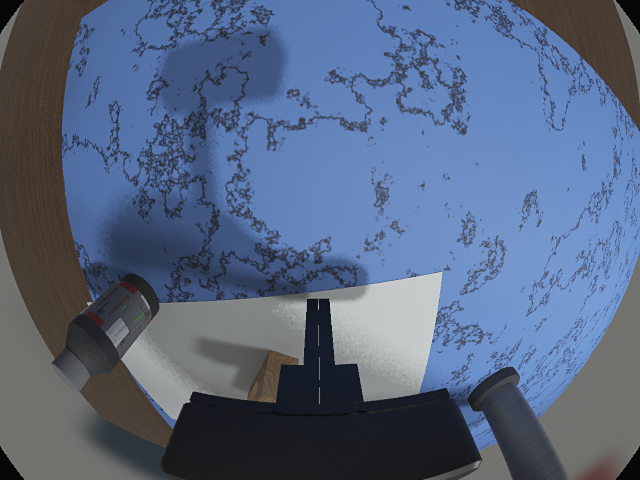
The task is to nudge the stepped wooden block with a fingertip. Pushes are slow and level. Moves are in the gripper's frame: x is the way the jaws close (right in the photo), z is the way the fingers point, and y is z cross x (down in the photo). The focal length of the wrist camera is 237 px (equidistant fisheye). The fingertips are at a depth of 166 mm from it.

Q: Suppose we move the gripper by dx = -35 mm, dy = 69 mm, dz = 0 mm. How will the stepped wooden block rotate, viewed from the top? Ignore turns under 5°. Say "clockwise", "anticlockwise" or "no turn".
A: no turn

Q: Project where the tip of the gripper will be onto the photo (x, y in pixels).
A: (280, 365)

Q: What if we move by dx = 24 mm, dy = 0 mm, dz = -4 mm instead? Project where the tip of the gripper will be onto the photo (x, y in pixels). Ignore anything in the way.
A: (352, 308)
